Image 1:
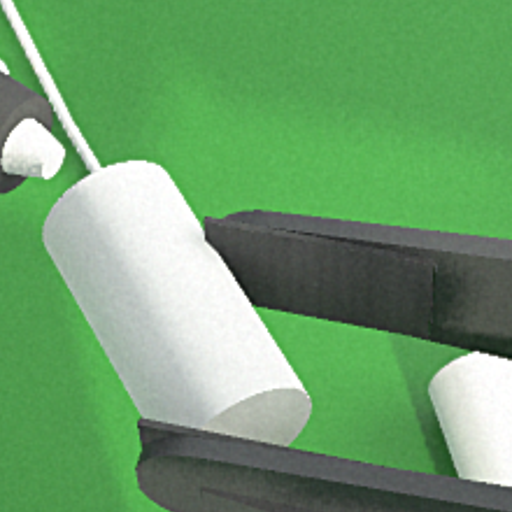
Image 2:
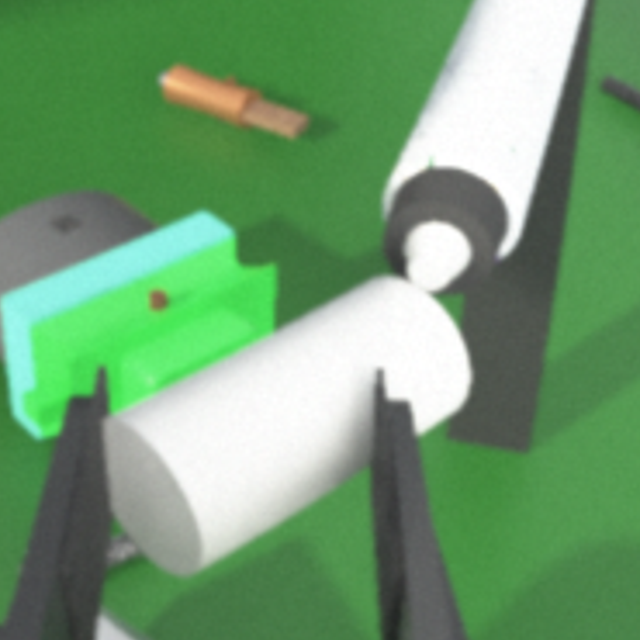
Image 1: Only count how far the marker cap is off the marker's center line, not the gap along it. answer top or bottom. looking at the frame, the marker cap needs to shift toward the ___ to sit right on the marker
top
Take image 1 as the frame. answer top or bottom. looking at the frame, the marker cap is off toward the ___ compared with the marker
bottom
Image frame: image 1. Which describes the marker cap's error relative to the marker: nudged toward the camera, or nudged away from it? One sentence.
It's nudged away from the camera.
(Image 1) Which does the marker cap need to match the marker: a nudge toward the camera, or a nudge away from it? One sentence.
It needs a nudge toward the camera.
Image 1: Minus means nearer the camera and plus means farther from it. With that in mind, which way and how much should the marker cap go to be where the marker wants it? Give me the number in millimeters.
-4.6 mm
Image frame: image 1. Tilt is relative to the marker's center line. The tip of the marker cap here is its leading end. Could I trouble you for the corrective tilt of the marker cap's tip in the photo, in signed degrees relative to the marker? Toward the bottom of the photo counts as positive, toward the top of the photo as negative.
+25.9°
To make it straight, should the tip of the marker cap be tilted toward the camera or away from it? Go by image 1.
The tip should be tilted 15.7° toward the camera.
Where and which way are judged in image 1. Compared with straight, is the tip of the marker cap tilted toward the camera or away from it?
The tip is tilted 15.7° away from the camera.
